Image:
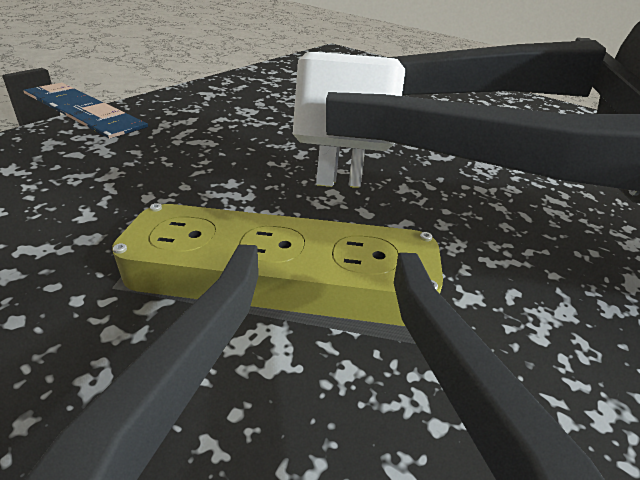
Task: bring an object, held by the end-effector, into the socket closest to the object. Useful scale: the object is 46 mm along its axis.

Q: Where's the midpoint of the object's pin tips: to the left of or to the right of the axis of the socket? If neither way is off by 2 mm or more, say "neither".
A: Left
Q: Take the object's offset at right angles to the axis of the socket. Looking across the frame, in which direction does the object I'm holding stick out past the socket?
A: To the left.
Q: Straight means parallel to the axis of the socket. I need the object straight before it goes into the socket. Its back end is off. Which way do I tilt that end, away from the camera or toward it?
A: Toward the camera.
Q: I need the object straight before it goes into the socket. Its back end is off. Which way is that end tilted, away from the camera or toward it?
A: Away from the camera.
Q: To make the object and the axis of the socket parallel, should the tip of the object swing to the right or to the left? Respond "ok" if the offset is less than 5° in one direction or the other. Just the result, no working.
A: ok
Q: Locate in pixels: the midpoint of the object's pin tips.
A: (339, 185)
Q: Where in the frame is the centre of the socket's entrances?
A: (365, 253)
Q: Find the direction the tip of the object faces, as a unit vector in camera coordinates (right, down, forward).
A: [-0.09, 0.96, 0.27]
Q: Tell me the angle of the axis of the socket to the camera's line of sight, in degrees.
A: 52.1°
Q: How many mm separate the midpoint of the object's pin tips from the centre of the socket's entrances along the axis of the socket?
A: 33 mm
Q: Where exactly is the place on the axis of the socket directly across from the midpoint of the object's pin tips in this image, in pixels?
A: (373, 186)
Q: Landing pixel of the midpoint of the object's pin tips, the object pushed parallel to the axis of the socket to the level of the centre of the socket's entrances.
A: (335, 252)
